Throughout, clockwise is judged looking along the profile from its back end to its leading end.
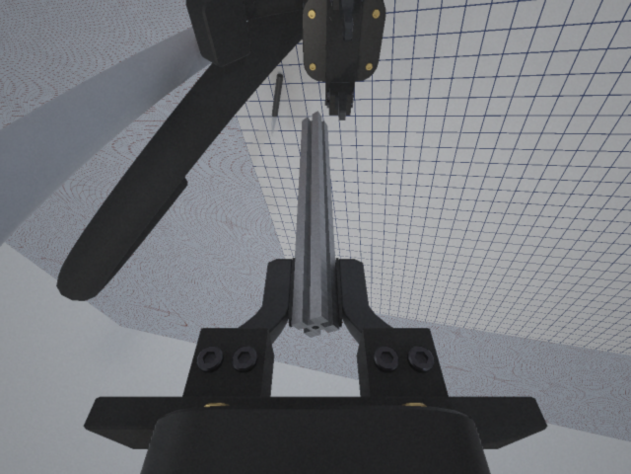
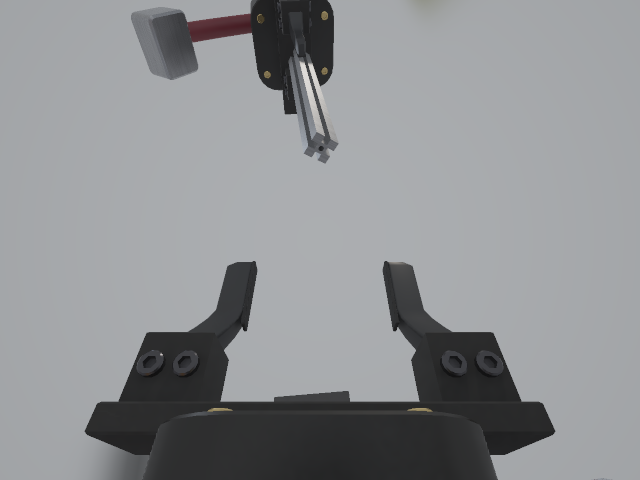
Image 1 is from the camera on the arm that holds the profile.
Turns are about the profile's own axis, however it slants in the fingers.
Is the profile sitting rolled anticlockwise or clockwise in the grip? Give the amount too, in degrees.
Anticlockwise, 32°
